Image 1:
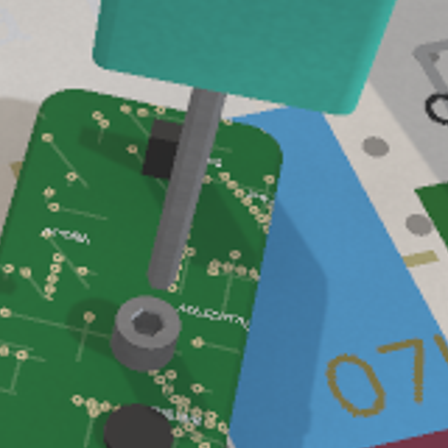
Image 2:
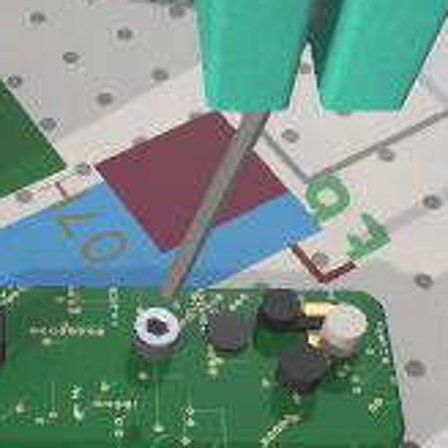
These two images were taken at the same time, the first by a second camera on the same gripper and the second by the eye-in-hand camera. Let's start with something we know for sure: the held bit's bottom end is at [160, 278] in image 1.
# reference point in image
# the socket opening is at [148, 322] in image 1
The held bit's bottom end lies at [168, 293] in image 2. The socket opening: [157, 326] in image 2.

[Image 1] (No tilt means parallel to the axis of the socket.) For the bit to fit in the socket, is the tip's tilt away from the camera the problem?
Yes
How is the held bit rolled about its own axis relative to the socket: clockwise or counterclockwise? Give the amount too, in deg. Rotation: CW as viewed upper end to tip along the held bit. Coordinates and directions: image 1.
Can't tell exactly from this view: probably between 25° clockwise and 5° counterclockwise. I'd look again from closer, or from another side.
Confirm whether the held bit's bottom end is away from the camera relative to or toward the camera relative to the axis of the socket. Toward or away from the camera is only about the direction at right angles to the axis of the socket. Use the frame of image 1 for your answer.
toward
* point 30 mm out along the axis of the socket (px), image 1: [192, 148]
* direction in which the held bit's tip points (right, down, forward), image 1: [0.05, 0.41, 0.91]
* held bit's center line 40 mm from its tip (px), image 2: [252, 124]
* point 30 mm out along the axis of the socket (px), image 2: [177, 213]
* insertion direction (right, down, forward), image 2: [0.00, 0.55, 0.83]
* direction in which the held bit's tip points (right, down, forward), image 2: [-0.17, 0.54, 0.82]
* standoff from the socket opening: 9.4 mm
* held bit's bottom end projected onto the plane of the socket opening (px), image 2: [162, 325]
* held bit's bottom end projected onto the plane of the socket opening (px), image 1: [148, 328]
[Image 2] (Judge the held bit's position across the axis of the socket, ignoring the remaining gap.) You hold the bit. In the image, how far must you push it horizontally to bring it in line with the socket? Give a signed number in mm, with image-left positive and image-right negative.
+0.8 mm
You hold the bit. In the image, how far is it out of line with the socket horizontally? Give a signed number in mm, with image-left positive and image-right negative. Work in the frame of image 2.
-0.8 mm
